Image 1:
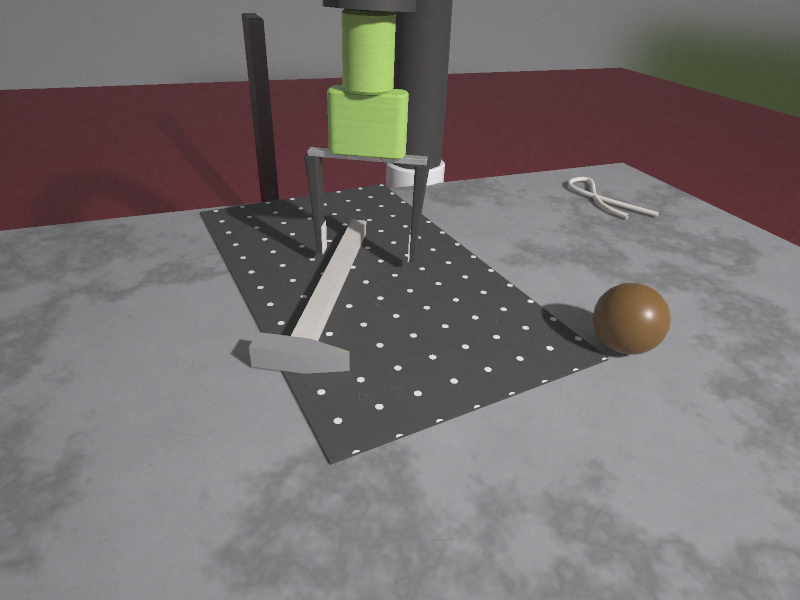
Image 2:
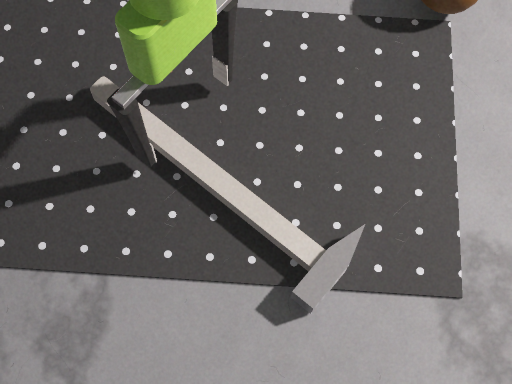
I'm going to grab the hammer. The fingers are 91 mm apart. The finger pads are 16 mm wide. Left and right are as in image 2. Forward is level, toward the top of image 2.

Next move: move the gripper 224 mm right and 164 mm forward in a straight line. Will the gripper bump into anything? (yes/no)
yes
